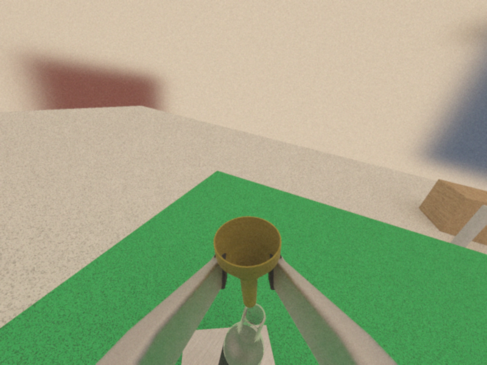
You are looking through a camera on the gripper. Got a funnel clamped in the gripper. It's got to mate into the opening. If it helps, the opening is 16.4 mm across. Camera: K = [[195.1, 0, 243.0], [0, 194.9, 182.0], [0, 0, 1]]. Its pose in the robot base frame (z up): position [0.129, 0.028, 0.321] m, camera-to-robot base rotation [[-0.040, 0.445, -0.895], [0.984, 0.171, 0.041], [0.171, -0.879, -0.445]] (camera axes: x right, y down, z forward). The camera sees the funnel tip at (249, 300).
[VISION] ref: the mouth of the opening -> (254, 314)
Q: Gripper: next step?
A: Tilt the funnel's upper end 10° right and 7° away from the camera, pivoting on its bottom. Shift the funnel 7.2 mm right and 1.9 mm toward the camera. Then slide it straight in.
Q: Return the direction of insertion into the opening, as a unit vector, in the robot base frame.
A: [0.00, 0.00, -1.00]
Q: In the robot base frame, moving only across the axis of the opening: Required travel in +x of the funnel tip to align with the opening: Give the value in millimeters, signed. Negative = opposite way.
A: 4.0
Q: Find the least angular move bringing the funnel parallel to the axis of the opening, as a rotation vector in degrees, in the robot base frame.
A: [-12, -4, 0]
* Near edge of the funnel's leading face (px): (247, 307)
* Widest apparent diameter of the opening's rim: 21 px
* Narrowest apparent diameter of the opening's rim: 18 px
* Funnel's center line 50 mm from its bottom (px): (248, 261)
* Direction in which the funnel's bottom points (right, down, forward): [0.04, 0.87, 0.50]
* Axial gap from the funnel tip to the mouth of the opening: 11.0 mm
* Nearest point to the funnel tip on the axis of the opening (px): (257, 306)
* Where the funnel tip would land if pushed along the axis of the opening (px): (247, 308)
